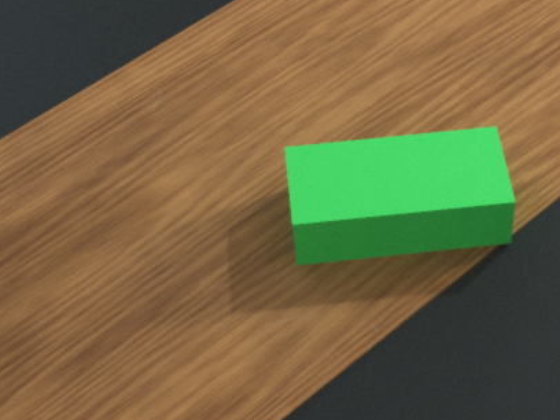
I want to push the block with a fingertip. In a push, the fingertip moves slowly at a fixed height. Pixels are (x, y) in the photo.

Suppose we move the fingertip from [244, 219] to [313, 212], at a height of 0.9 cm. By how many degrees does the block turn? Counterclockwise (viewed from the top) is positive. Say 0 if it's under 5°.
0
